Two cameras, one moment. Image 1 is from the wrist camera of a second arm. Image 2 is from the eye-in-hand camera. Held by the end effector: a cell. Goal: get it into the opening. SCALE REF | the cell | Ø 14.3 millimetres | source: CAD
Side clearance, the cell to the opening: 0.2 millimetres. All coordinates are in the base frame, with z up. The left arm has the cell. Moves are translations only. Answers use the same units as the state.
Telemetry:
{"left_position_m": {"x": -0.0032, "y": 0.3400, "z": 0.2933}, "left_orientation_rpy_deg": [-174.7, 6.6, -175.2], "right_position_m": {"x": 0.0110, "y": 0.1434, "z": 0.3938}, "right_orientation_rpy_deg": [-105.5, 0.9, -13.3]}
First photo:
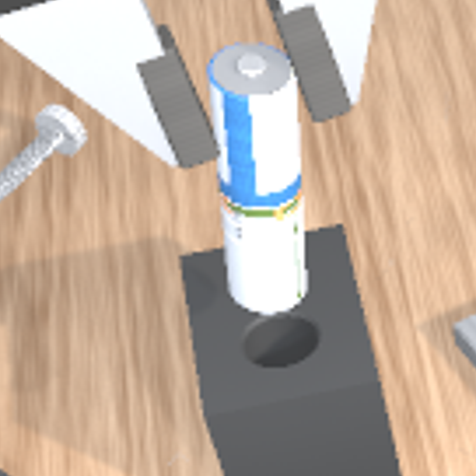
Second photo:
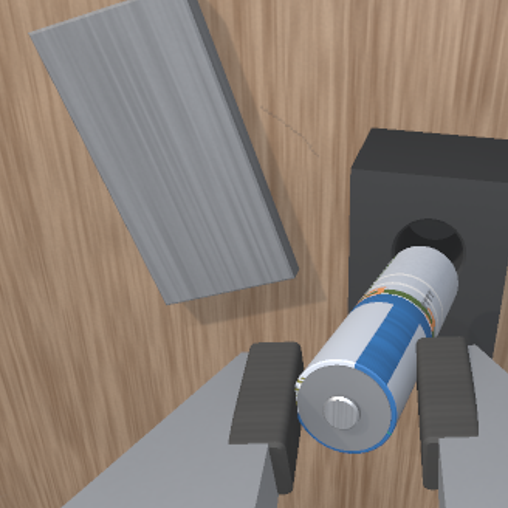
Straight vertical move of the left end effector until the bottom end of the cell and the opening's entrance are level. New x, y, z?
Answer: {"x": -0.0032, "y": 0.3400, "z": 0.2794}
